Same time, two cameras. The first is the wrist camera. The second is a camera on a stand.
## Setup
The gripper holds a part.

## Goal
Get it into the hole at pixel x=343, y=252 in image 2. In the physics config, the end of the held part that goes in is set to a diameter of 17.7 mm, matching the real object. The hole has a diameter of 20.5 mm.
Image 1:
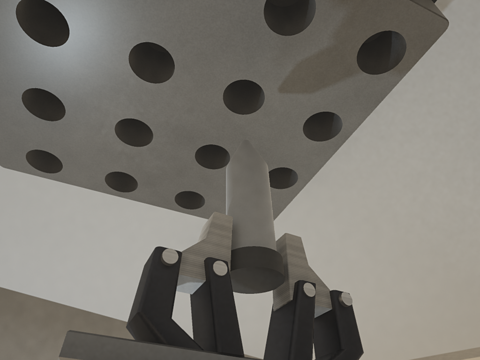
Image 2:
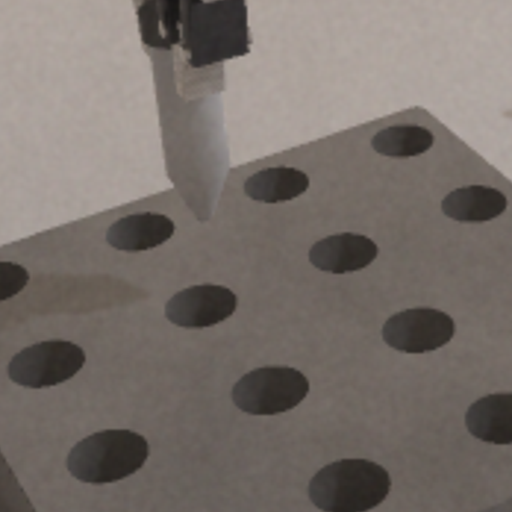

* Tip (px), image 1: x=245, y=143
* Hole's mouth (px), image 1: x=212, y=157
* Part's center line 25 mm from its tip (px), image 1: x=247, y=186
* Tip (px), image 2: x=204, y=217
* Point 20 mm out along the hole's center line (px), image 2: x=338, y=195
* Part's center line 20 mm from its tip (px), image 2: x=196, y=154
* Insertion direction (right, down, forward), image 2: [0.01, 0.92, 0.40]
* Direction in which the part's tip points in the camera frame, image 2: [0.04, 0.93, 0.36]
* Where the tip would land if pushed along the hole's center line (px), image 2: x=212, y=293
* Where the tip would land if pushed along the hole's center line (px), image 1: x=246, y=108
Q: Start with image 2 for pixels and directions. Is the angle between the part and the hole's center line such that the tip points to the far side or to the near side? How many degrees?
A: Near side, 2 deg
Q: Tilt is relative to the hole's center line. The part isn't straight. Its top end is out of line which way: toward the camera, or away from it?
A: away
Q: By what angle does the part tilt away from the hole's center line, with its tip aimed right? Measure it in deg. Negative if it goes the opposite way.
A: 1
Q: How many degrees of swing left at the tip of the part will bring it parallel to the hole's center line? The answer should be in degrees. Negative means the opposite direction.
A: 1
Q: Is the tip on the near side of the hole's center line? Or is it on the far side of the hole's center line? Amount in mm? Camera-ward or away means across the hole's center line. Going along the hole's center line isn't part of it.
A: Near side, 12 mm
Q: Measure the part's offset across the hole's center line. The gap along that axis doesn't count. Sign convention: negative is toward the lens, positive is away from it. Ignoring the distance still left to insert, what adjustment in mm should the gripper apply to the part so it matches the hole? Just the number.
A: 12
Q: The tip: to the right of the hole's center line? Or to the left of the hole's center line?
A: Left
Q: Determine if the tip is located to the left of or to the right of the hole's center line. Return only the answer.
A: Left
